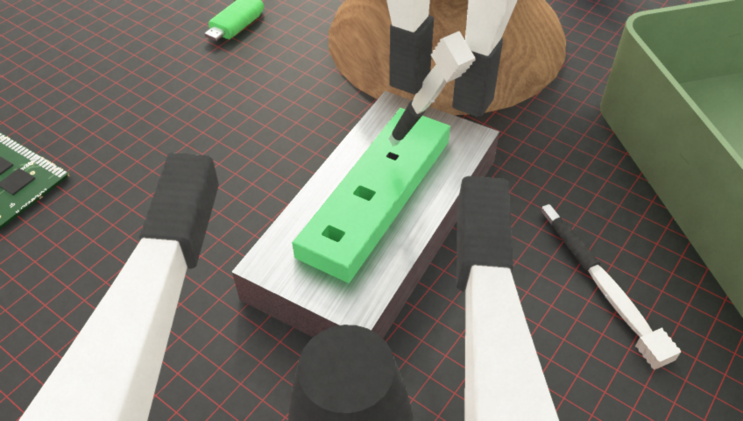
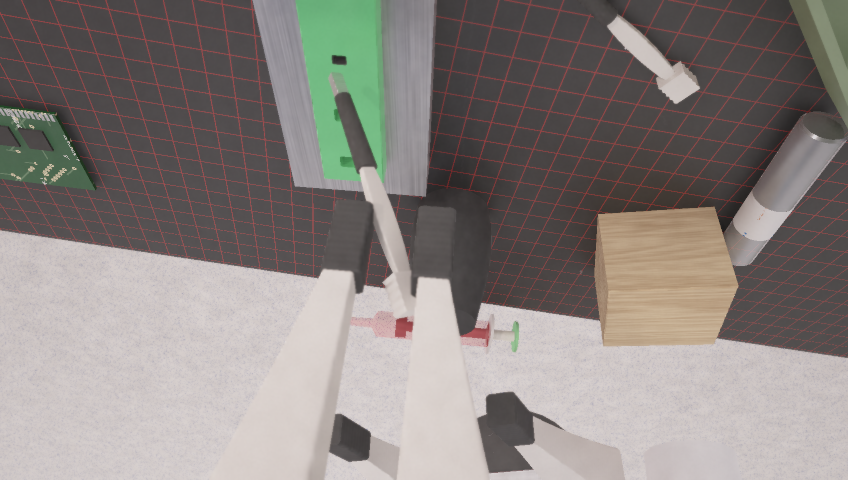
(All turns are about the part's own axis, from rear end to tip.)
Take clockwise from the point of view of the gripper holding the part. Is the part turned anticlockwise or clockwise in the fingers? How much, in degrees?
Clockwise, 32°
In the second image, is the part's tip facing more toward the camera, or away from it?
Away
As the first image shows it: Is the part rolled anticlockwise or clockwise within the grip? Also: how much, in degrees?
Clockwise, 32°
